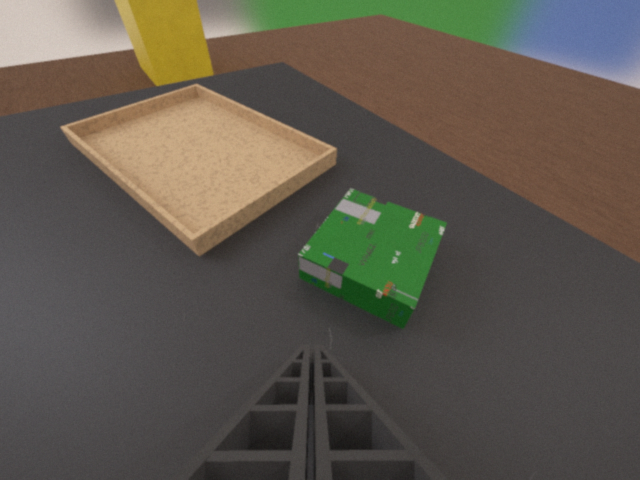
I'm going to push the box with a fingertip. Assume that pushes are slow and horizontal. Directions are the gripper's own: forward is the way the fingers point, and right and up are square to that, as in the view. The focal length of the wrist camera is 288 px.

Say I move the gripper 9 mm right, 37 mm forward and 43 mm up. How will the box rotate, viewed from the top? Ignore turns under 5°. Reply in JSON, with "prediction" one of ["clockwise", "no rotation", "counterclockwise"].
{"prediction": "clockwise"}

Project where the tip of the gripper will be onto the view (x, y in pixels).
(328, 268)
